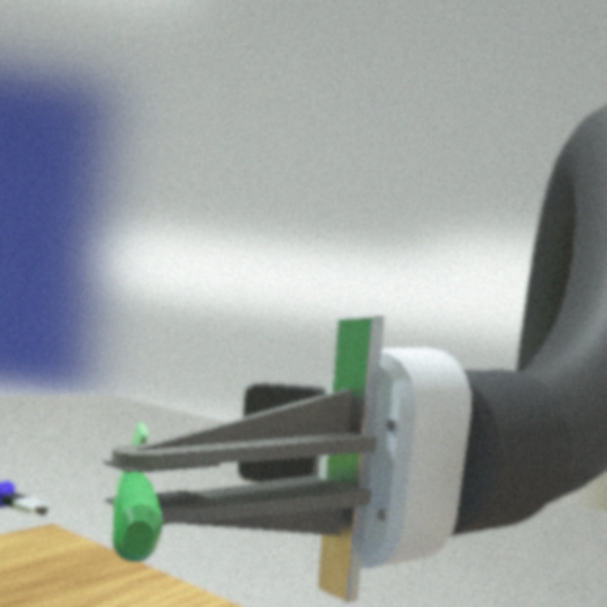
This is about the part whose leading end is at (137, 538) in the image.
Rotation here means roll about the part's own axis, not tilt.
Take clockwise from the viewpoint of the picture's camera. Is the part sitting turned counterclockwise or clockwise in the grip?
clockwise
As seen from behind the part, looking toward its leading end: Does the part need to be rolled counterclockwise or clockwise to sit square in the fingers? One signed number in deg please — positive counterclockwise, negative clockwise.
-20
